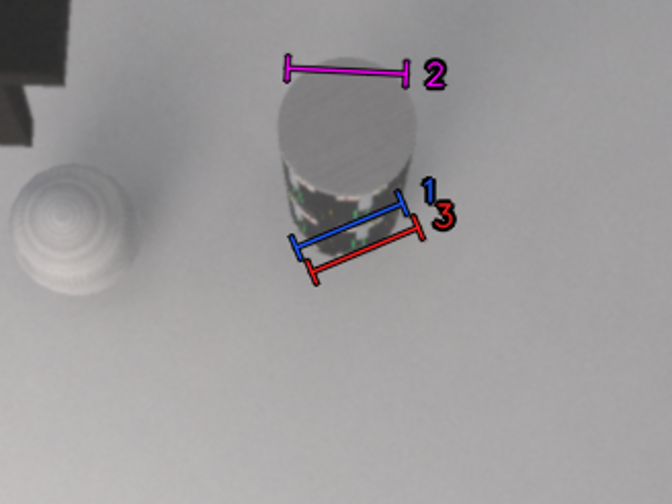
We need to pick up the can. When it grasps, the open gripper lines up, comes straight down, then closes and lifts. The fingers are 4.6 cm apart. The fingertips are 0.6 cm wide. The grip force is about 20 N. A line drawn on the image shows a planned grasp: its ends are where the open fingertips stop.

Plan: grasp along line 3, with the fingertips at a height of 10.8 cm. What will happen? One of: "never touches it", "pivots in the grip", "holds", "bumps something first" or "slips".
never touches it
